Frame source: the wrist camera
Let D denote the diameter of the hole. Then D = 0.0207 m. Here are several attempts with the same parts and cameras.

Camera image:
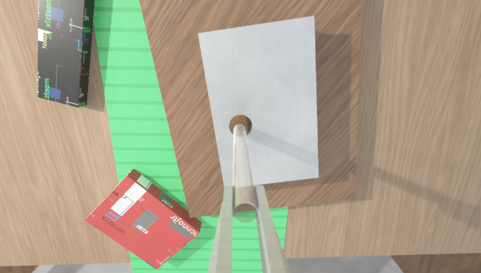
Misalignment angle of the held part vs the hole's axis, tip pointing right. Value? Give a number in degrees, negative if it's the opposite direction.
0.0
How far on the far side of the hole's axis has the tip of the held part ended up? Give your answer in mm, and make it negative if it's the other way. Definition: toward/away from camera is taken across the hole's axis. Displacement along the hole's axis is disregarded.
+2.6
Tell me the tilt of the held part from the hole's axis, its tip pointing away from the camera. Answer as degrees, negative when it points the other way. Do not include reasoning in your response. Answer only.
+0.1
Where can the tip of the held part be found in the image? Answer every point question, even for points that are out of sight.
(239, 129)
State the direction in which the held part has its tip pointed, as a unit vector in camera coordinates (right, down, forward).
[0.00, -0.32, 0.95]
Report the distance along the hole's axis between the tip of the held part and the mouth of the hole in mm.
Hard to tell at this size: roughly 0 to 16 mm. A closer look would settle it.

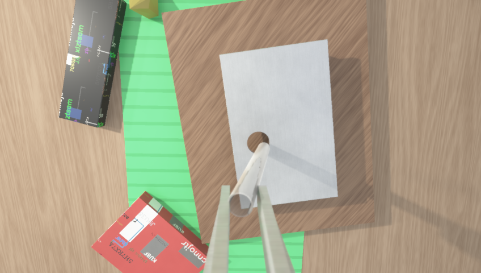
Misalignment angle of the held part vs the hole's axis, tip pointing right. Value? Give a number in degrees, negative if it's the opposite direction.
+11.6
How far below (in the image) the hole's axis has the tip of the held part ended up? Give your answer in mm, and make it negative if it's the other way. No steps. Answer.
+4.4
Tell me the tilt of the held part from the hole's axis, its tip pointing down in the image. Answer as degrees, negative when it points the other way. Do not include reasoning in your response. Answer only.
+0.8
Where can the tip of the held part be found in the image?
(263, 148)
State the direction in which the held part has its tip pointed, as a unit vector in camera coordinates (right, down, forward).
[0.20, -0.15, 0.97]
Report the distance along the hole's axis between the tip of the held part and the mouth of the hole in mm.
Hard to tell from nearly end-on: roughly 0 to 16 mm. A look from the side would settle it.

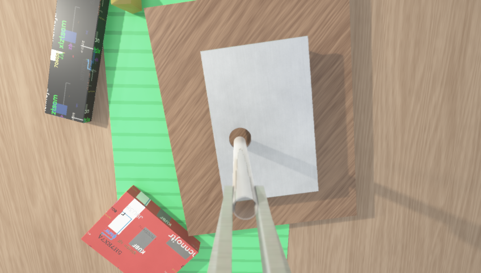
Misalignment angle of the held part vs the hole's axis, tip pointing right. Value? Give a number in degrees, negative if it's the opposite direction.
+0.2
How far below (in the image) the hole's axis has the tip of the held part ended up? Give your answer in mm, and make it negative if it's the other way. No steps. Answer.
+2.1
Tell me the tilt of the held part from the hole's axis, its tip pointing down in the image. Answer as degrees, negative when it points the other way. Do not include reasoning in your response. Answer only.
-0.1
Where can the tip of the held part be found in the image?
(239, 142)
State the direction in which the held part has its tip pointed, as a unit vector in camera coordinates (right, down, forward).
[0.00, -0.21, 0.98]
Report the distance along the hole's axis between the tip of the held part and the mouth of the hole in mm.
Hard to tell from nearly end-on: roughly 0 to 18 mm. A look from the side would settle it.

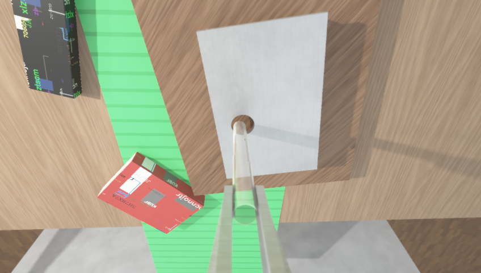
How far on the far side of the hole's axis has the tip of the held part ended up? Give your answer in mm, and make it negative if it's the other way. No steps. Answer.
+0.7
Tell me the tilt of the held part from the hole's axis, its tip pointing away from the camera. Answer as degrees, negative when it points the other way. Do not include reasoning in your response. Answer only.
+13.0
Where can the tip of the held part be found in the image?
(239, 126)
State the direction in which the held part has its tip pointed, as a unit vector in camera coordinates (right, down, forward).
[0.00, -0.35, 0.94]
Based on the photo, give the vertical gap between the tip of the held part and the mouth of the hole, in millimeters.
1.4 mm
